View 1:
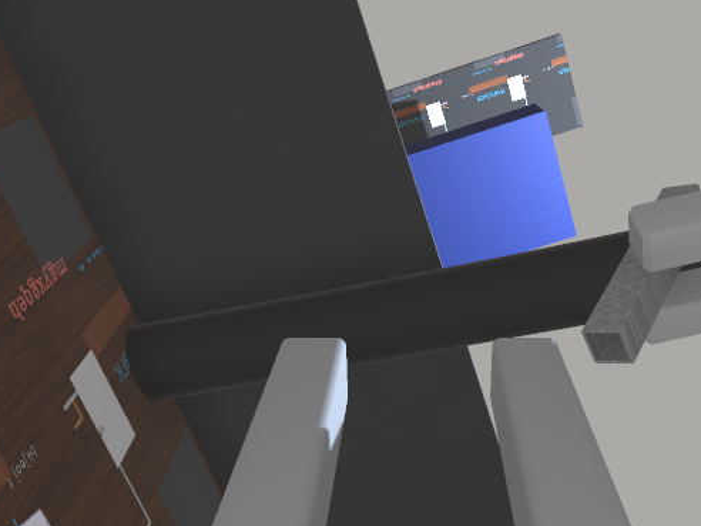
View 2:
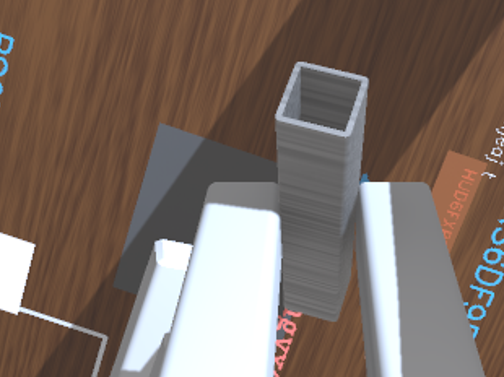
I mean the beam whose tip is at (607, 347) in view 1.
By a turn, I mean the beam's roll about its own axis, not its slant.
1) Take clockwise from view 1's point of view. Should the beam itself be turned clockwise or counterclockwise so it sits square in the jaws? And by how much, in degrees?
clockwise, 17°
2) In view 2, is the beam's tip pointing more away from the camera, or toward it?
away
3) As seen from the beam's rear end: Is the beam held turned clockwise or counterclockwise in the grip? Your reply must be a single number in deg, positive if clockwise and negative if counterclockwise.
17
